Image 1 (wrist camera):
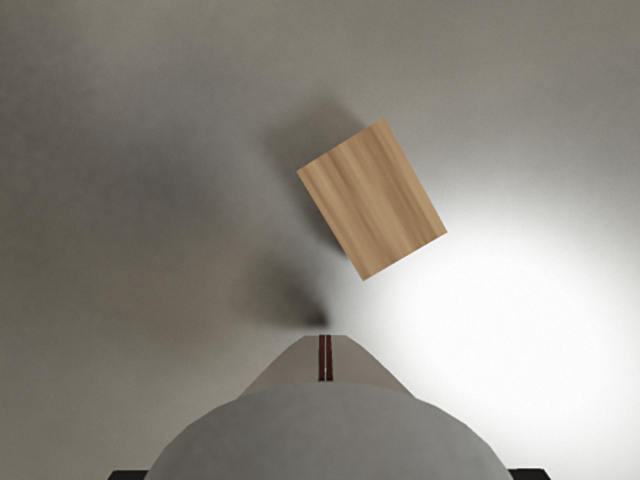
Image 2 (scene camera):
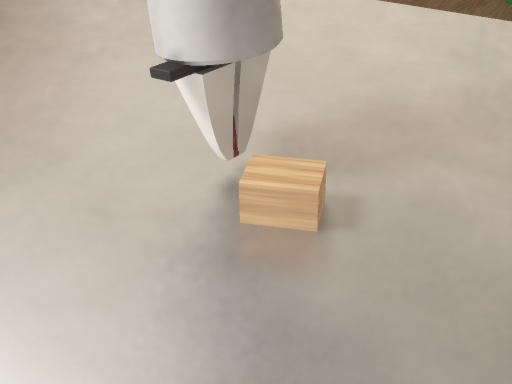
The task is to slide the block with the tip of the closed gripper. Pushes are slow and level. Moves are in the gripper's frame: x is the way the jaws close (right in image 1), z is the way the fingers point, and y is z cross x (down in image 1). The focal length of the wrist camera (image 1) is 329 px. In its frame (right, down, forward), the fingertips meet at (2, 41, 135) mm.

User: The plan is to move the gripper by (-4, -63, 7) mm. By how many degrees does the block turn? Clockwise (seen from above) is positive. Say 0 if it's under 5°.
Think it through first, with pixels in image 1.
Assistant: The push goes from (325, 340) to (313, 183).
In image 1, it goes mostly up.
The center of mass is at (367, 201).
The push's line passes left of the center of mass.
Pushing up, left of the center of mass, turns it clockwise.
Answer: 22

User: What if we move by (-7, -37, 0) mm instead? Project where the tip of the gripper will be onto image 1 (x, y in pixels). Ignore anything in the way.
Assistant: (305, 252)
